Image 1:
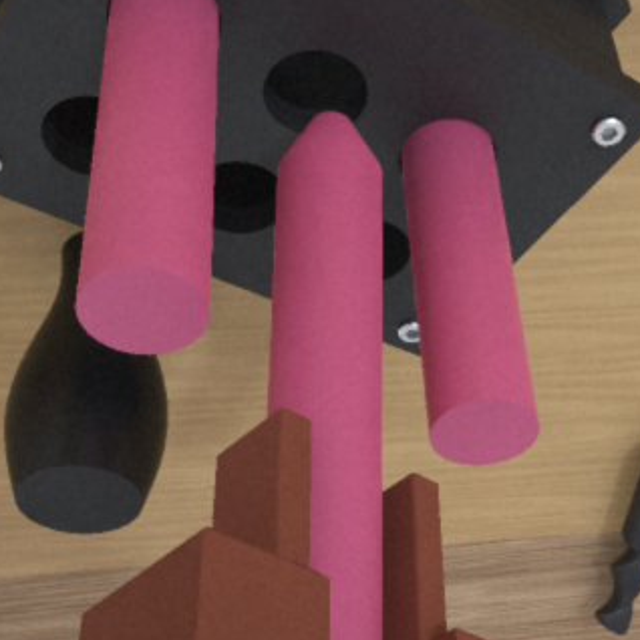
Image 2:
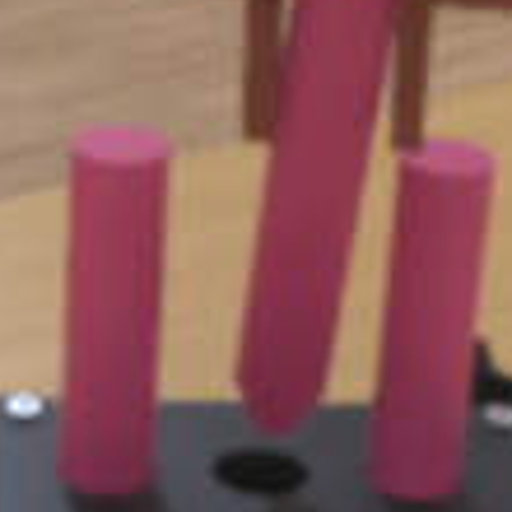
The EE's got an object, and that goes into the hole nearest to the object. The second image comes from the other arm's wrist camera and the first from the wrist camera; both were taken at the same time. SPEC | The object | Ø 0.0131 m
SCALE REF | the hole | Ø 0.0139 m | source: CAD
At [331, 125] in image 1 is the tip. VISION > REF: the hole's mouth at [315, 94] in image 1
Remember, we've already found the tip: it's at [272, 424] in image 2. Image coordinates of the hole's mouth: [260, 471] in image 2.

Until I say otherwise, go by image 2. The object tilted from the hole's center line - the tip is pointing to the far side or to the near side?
far side
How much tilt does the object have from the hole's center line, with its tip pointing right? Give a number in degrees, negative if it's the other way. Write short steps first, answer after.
Tip at [272, 424]
50 mm back along its center line: [325, 116]
If it were straight, that would be at [300, 85]
The difference has a component of 27.5 px right
At about 7.78 px/mm, that's 27.5 / 7.78 = 3.5 mm
Its back end leans asin(3.5 / 50) = 4° that way, so its tip points left
So: -4
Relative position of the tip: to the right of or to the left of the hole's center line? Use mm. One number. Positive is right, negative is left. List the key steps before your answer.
Tip at [272, 424], hole at [260, 471]
Gap along the axis ≈ 6.8 mm
Pushed straight in, it lands at [269, 467]
Its miss has a component of 8.2 px right
Scale that way ≈ 7.13 px/mm
Offset = 8.2 / 7.13 = 1.2 mm
So: 1.2
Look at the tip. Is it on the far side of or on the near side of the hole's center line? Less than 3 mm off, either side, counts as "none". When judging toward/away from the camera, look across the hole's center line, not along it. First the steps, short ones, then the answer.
Image 2: tip at [272, 424], hole at [260, 471]
Image 1: tip at [331, 125], hole at [315, 94]
Let g be the gap along the axis, d the offset away from image 2's camera, and s the offset to the right in image 2
s ≈ 1.2 mm
In image 2 it looks 6.6 mm out along the axis: 0.88 g + 0.48 d = 6.6
In image 1 it looks 3.9 mm out along the axis: 0.62 g - 0.6 d + 0.51 s = 3.9
Solving: g = 6.7 mm, d = 1.5 mm
So: none
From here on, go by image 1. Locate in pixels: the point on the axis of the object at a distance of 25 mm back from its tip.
[327, 289]
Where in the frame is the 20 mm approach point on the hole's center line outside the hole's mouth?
[320, 199]
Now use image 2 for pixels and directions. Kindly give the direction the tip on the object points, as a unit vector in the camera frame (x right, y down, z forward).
[-0.16, 0.79, 0.60]
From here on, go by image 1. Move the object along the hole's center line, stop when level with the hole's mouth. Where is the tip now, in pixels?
[329, 91]
